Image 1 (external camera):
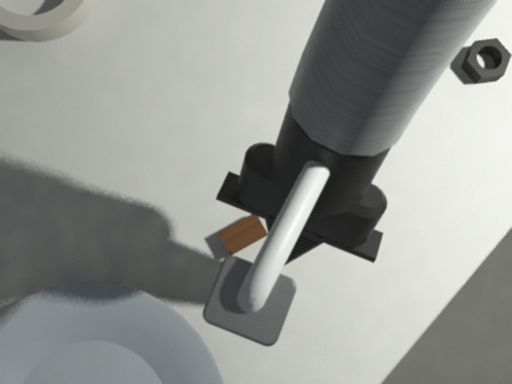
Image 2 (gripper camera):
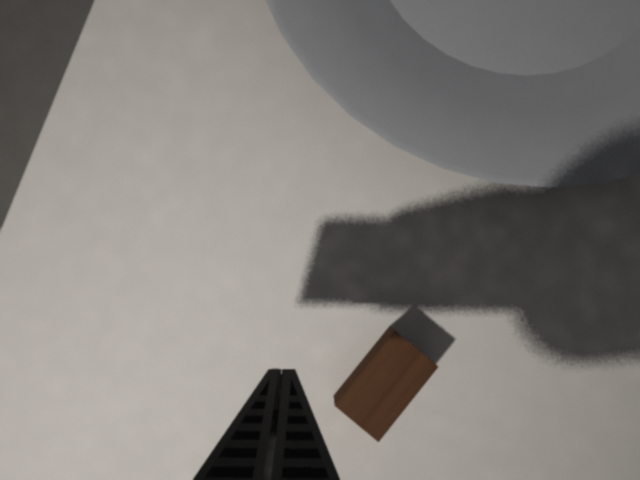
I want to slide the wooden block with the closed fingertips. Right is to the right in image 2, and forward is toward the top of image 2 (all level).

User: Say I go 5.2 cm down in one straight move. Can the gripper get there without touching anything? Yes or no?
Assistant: No
